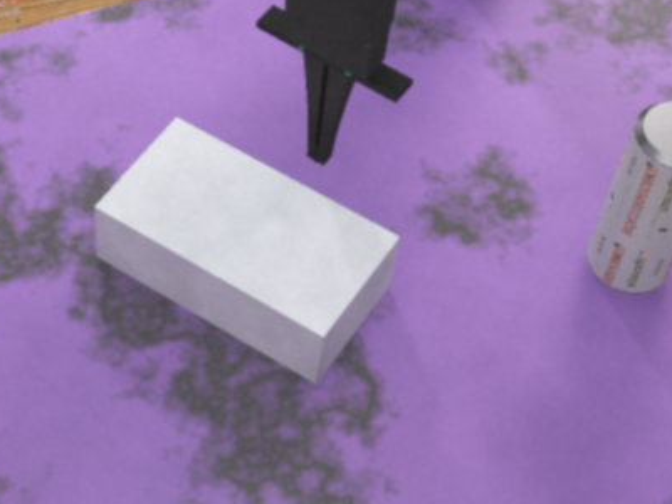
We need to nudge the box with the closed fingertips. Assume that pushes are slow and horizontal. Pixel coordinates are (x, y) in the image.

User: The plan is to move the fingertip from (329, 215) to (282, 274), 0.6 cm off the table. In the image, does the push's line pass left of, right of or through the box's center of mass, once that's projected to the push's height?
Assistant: Right of it

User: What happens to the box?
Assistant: It slides, and turns clockwise by about 15° (seen from above).
